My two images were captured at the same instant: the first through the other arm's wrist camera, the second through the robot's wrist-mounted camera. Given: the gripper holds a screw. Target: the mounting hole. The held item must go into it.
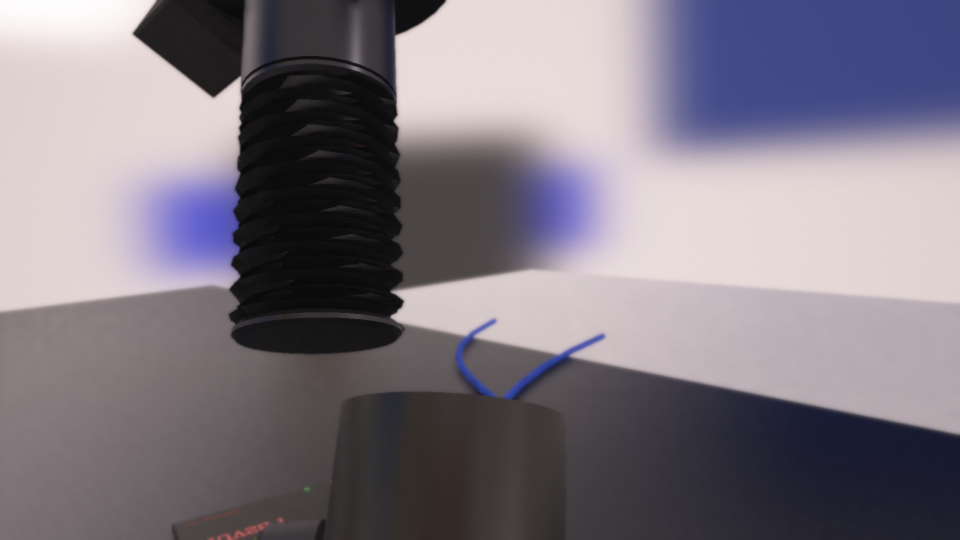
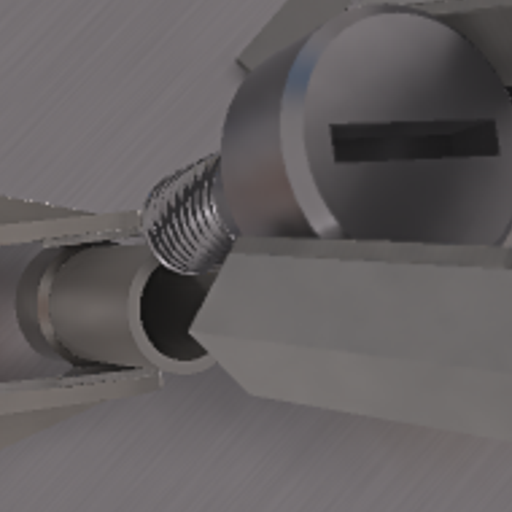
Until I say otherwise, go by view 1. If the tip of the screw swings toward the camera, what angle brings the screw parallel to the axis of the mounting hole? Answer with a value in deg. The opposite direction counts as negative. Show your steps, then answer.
Tip at (318, 340)
30 mm back along its center line: (320, 55)
If it were straight, that would be at (358, 71)
The difference has a component of 13.0 px toward the camera
At about 5.95 px/mm, that's 13.0 / 5.95 = 2.2 mm
Its rear end leans asin(2.2 / 30) = 4° that way, so its tip points away from the camera
Answer: 4
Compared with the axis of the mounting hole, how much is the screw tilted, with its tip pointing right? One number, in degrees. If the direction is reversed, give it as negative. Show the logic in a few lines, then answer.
Tip at (318, 340)
30 mm back along its center line: (320, 55)
If it were straight, that would be at (358, 71)
The difference has a component of 36.6 px left
At about 9.64 px/mm, that's 36.6 / 9.64 = 3.8 mm
Its rear end leans asin(3.8 / 30) = 7° that way, so its tip points right
Answer: 7
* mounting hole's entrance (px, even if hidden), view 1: (454, 415)
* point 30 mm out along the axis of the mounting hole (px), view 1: (474, 132)
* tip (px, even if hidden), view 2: (188, 224)
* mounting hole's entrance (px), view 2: (186, 307)
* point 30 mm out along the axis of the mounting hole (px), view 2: (303, 313)
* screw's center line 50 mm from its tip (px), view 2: (381, 153)
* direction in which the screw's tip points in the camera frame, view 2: [-0.39, 0.18, 0.90]
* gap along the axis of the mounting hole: 5.8 mm
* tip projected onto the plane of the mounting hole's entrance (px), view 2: (169, 225)
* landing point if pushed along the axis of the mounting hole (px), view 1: (309, 403)
